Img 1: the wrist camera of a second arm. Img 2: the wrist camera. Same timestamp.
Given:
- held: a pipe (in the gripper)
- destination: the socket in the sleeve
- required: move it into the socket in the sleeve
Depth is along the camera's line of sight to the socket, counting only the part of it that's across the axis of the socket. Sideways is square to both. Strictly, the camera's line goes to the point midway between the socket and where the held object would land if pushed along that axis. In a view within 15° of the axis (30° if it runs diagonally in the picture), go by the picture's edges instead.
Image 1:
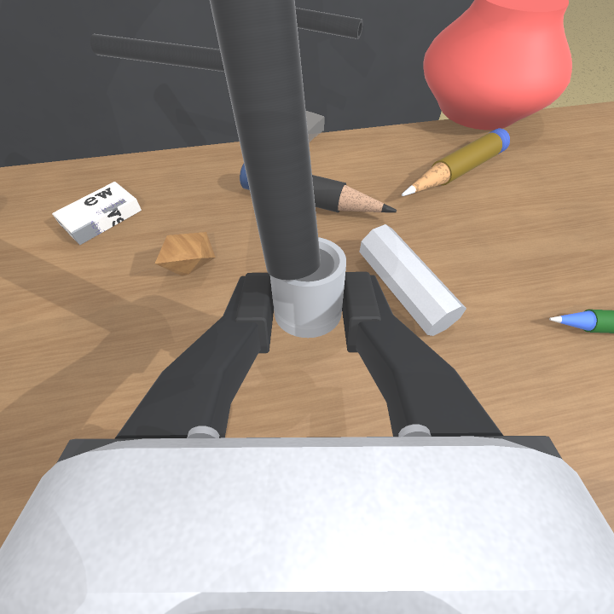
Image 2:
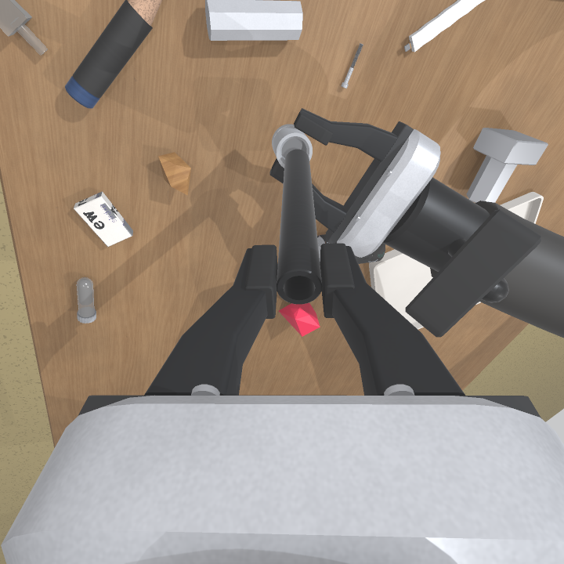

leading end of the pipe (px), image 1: (293, 264)
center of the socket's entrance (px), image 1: (307, 259)
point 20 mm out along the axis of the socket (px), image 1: (307, 197)
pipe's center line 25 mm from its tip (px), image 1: (279, 174)
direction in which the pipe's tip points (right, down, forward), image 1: [0.11, 0.77, 0.62]
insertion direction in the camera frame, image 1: [0.01, 0.68, 0.73]
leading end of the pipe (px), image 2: (297, 161)
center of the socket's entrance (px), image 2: (294, 152)
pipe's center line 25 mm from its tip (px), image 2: (297, 177)
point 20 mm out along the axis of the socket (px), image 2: (300, 163)
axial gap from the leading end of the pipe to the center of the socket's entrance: 0.1 cm
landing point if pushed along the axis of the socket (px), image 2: (296, 161)
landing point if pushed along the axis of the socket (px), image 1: (293, 268)
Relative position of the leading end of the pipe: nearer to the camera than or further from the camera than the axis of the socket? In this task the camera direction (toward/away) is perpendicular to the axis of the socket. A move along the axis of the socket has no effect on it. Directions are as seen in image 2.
further
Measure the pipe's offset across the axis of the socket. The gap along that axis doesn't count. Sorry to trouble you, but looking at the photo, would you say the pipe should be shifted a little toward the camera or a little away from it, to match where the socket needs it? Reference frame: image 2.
toward
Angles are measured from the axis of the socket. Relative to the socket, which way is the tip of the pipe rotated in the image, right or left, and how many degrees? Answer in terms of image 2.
Right, 9 degrees
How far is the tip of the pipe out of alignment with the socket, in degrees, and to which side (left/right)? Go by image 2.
9 degrees, right
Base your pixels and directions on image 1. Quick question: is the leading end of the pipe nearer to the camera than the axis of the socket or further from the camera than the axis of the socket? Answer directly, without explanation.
nearer
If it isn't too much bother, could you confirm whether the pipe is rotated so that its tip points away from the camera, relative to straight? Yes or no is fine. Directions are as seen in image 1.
No
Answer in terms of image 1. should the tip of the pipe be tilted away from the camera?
yes
